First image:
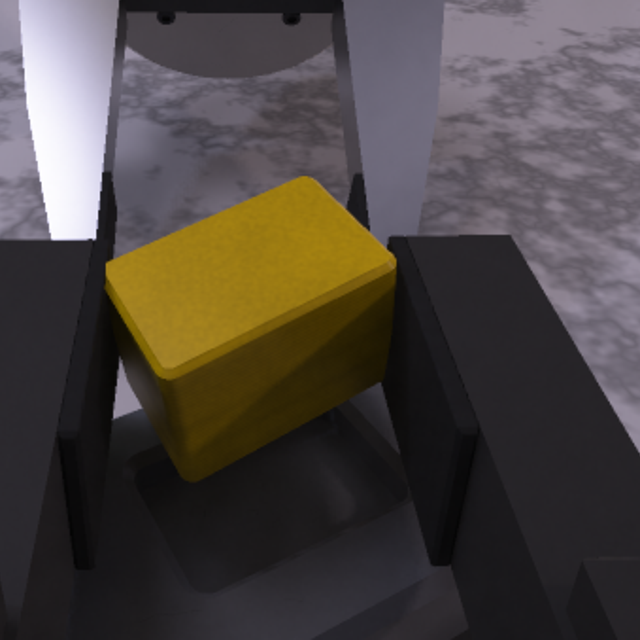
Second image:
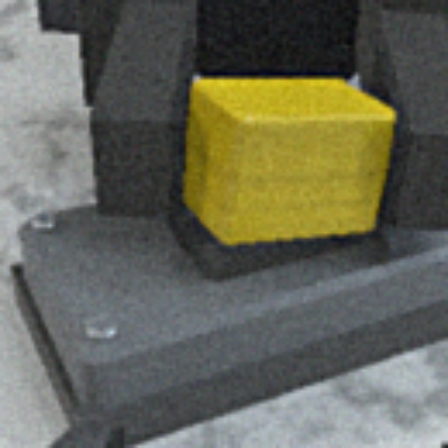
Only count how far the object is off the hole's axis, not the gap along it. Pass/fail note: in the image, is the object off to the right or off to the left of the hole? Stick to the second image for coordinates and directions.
Off to the right

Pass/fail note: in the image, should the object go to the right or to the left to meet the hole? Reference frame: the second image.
To the left

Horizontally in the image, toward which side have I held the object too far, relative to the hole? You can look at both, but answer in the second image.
The right.

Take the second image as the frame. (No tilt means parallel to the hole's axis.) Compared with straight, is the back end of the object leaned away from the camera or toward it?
Away from the camera

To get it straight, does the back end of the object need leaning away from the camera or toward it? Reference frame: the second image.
Toward the camera

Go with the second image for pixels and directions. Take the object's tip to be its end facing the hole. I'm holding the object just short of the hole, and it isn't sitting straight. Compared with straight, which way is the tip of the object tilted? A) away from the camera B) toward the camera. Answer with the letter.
B

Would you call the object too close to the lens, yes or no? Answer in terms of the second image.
Yes

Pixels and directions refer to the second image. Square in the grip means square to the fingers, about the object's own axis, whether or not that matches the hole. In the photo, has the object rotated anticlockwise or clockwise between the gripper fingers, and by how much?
It has rotated 27° anticlockwise between the fingers.

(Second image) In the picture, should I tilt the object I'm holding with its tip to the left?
No
